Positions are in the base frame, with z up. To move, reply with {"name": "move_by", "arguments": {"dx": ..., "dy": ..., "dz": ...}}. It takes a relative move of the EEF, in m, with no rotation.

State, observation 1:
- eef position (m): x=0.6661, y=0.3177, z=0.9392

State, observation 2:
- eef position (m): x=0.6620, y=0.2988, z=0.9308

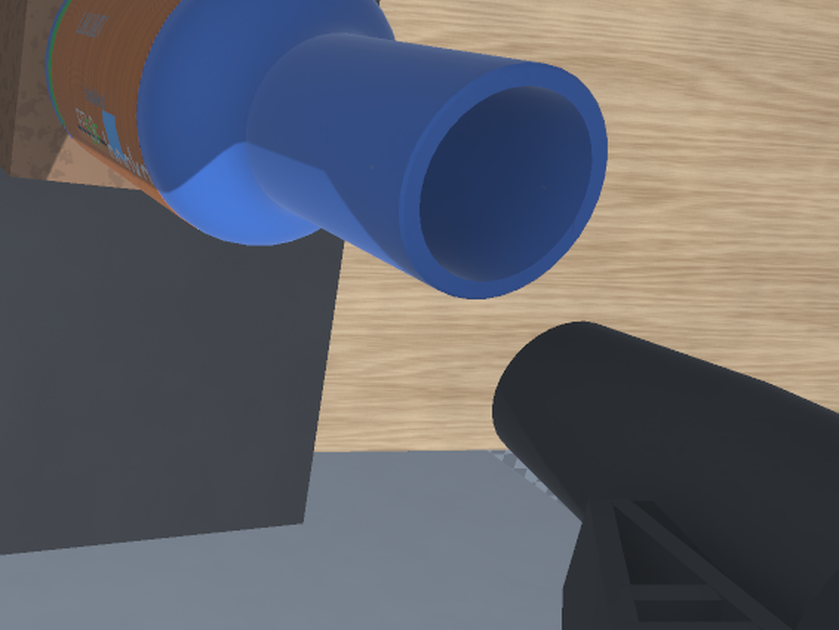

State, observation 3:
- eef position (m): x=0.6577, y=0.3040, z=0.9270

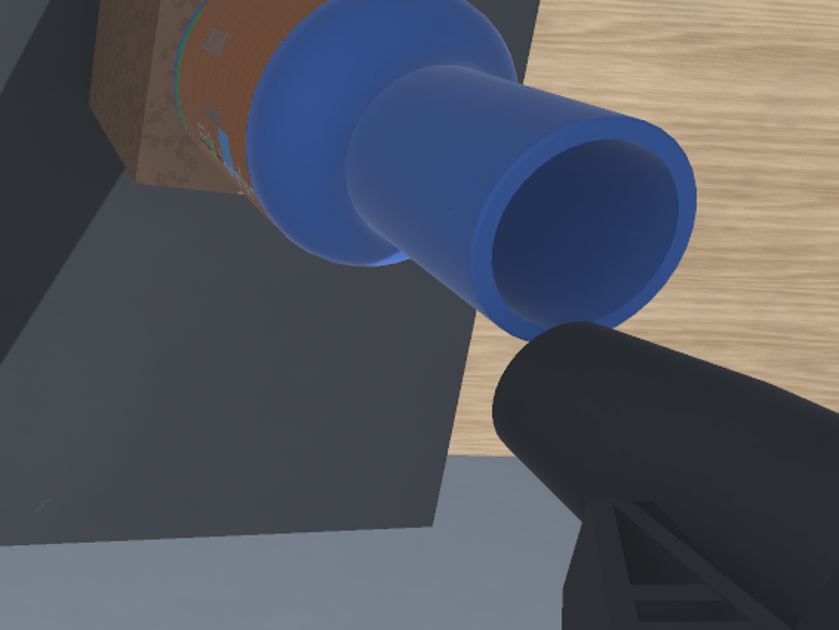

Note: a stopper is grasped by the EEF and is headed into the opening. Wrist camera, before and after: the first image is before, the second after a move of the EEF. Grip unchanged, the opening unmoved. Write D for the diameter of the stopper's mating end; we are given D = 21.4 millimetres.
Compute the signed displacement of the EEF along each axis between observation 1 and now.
x=-0.0084, y=-0.0137, z=-0.0122
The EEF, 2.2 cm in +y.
{"name": "move_by", "arguments": {"dx": 0.0000, "dy": 0.0220, "dz": 0.0000}}
